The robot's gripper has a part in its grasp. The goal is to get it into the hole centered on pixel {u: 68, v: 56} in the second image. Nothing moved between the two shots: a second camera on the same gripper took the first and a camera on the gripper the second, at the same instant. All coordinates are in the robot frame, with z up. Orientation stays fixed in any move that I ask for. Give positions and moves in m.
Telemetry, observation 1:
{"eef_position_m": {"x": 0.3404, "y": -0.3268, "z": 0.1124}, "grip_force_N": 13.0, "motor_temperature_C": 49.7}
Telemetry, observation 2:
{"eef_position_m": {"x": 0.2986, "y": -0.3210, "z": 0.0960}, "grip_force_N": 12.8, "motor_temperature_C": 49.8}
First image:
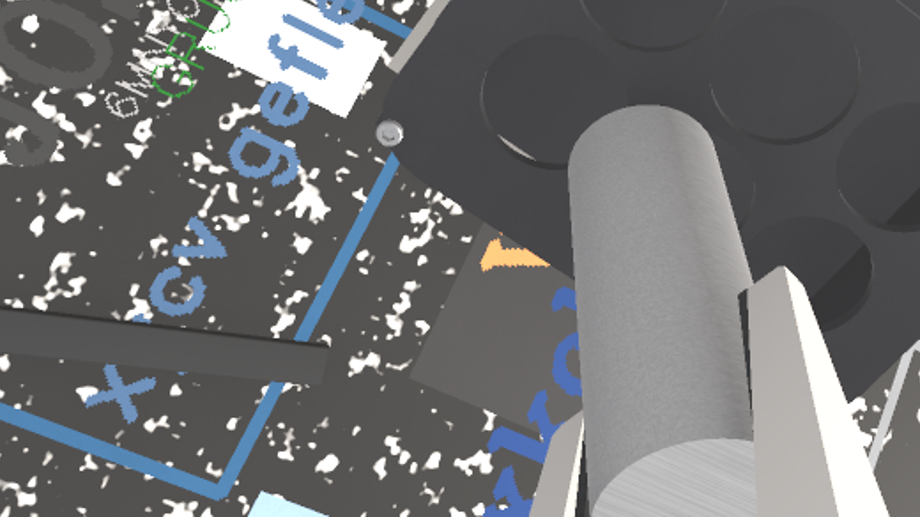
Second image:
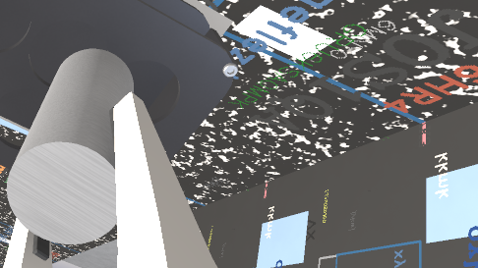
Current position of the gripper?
{"x": 0.2986, "y": -0.3210, "z": 0.0960}
